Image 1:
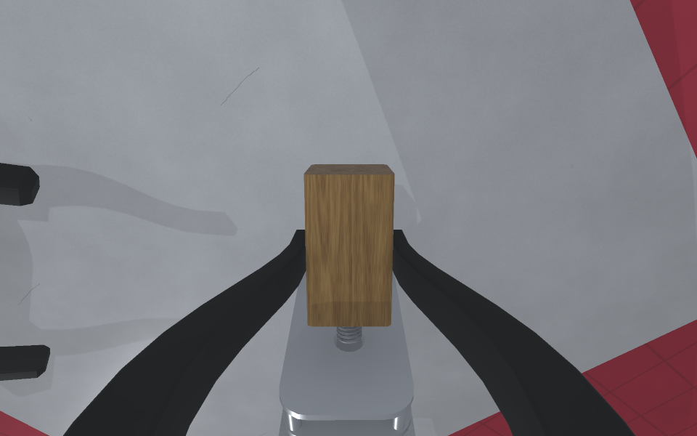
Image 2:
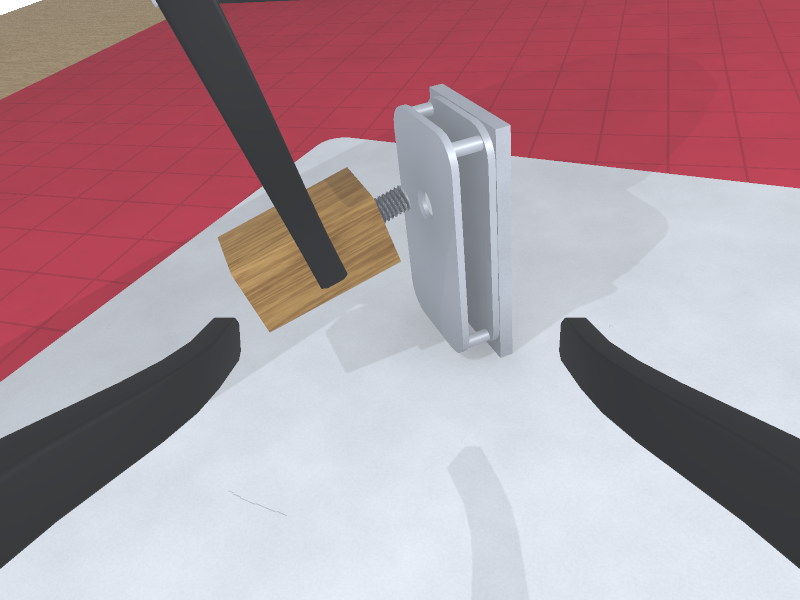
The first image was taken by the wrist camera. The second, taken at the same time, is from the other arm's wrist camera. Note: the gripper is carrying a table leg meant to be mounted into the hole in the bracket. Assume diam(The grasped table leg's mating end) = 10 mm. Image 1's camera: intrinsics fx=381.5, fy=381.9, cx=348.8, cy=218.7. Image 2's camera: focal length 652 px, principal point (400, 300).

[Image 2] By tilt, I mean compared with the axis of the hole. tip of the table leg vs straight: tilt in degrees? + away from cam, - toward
-7°
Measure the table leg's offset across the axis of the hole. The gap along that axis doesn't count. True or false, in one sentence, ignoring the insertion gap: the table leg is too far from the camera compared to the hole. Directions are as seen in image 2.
False, it is not too far from the camera.
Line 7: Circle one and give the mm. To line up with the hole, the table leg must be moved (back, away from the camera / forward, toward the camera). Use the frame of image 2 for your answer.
Back, away from the camera, 2.8 mm
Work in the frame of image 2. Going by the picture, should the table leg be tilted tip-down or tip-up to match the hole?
tip-down
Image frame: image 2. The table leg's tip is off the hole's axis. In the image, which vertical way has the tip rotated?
Up
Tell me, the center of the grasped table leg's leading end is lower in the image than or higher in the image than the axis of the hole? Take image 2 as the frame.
Higher
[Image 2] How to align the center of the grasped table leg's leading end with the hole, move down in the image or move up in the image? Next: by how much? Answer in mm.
Down, 5.0 mm
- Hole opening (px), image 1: (349, 339)
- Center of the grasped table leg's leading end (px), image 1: (349, 337)
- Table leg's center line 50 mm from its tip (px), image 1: (349, 212)
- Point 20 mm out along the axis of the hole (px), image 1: (348, 301)
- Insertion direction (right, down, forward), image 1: [0.01, 0.88, 0.47]
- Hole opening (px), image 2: (424, 205)
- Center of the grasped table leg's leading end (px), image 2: (405, 196)
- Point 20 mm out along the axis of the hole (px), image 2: (374, 220)
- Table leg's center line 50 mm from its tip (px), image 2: (282, 263)
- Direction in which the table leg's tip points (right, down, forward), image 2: [0.87, -0.49, 0.10]
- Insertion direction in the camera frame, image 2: [0.92, -0.31, 0.25]
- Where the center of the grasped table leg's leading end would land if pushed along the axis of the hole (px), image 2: (423, 191)
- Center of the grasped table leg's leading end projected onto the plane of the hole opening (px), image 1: (349, 350)
